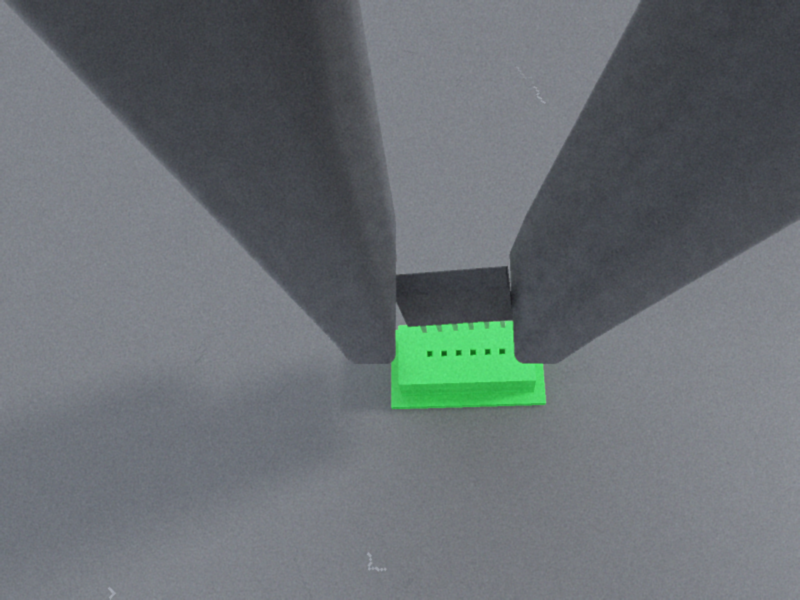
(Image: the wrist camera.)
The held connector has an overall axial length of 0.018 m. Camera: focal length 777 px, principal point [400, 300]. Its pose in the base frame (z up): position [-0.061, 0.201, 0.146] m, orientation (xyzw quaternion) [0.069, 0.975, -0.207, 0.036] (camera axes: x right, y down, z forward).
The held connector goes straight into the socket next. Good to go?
No. Swing the held connector's upper end 4.5° right, pivoting on its bottom. Then guide it straight in.

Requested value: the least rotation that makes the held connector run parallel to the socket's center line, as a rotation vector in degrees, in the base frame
[-1, -4, 0]

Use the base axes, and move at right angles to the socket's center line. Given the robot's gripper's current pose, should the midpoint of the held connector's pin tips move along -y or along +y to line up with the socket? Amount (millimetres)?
0.0 mm

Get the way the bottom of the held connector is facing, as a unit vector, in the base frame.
[-0.08, 0.01, -1.00]

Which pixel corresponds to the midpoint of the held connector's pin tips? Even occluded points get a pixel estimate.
[463, 328]

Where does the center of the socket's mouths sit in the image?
[465, 352]

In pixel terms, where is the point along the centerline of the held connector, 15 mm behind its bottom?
[453, 290]

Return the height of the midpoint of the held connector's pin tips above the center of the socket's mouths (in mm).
11.5 mm

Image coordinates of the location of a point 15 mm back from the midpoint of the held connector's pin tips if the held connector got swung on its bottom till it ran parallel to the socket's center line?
[461, 290]

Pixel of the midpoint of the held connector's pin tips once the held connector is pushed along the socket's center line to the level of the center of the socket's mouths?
[465, 352]
